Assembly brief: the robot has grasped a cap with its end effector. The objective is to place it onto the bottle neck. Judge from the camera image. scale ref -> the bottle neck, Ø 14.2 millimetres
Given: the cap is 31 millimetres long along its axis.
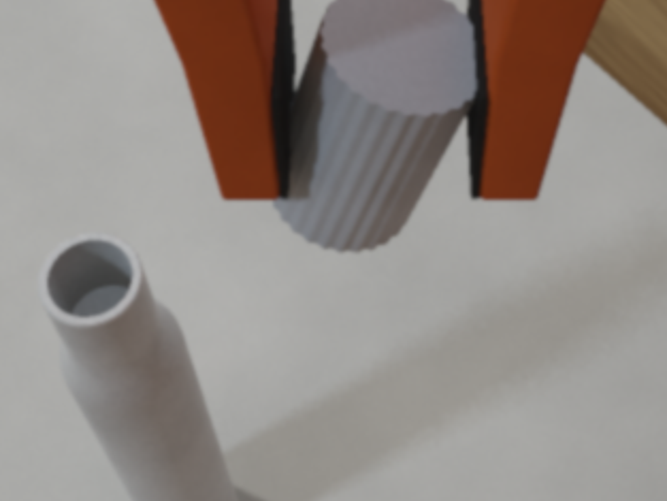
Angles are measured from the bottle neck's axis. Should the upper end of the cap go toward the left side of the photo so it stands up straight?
Yes
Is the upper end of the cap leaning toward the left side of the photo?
No
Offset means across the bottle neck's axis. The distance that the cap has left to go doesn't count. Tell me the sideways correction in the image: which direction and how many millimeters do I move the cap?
Left, 35.4 mm
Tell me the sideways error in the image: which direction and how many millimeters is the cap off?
Right, 35.4 mm
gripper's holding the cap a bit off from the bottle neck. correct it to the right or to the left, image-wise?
to the left
